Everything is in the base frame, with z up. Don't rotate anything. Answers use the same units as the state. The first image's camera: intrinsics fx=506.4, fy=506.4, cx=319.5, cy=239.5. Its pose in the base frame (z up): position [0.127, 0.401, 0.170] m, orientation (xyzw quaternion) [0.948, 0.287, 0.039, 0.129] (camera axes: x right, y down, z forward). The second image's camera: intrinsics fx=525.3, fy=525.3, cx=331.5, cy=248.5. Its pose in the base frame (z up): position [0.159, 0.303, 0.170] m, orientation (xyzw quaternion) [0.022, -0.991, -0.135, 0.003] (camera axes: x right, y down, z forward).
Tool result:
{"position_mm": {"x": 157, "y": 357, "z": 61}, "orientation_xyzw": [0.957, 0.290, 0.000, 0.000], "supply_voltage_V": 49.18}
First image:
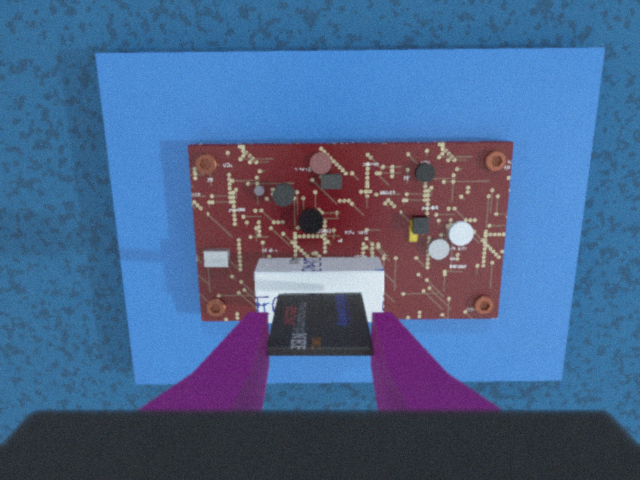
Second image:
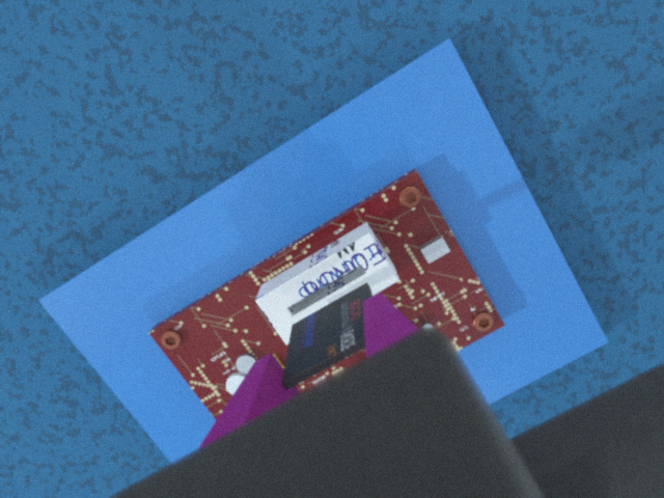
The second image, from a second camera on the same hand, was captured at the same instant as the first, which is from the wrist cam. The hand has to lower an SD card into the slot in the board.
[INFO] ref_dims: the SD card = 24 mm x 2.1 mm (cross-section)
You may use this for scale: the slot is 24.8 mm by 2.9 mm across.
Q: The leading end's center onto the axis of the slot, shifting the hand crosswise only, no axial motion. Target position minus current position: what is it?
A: {"x": 1, "y": -2, "z": 0}
